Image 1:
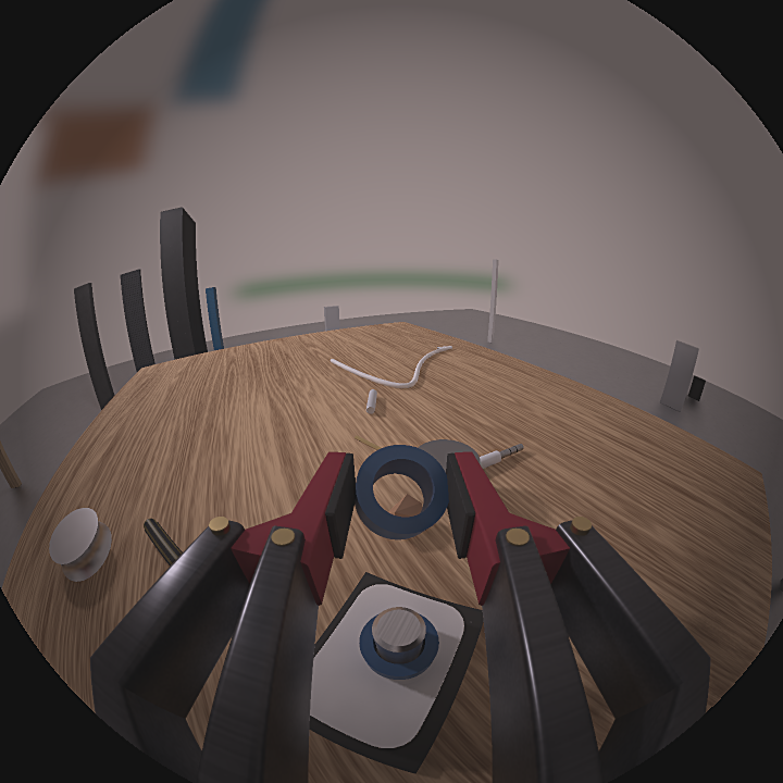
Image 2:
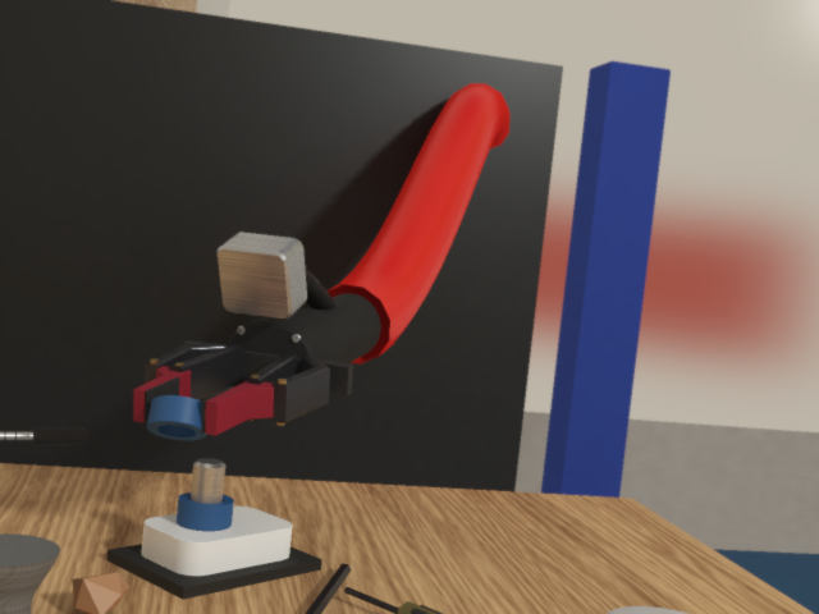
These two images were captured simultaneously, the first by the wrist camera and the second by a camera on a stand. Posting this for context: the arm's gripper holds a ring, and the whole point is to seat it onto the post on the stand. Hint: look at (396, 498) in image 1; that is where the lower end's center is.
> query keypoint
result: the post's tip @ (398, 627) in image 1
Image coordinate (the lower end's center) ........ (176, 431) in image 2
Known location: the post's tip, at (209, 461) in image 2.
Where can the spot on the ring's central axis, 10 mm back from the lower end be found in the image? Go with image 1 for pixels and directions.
(402, 490)
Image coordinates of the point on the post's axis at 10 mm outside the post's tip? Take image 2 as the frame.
(211, 442)
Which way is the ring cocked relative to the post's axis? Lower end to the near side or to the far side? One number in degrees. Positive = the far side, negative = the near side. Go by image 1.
28
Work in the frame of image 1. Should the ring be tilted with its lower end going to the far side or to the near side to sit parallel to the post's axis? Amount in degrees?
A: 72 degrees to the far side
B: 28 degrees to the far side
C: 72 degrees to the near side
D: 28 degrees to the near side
D
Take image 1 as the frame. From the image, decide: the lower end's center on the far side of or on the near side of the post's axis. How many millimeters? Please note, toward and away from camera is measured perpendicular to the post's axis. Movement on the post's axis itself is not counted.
Far side, 38.0 mm
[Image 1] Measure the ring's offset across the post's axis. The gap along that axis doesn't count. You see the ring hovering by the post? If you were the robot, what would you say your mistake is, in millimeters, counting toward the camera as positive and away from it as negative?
-38.0 mm
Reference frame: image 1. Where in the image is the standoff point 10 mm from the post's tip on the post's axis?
(398, 617)
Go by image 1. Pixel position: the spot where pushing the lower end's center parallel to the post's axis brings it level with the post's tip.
(397, 535)
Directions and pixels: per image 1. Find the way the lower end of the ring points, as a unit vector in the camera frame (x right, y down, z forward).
[-0.18, 0.62, 0.76]
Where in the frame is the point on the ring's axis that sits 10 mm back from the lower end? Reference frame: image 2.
(180, 411)
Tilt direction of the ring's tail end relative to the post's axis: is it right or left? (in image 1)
Right
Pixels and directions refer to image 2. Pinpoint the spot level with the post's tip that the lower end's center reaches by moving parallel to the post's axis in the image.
(172, 474)
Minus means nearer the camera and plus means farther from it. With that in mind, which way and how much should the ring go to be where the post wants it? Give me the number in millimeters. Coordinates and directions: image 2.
+33.7 mm
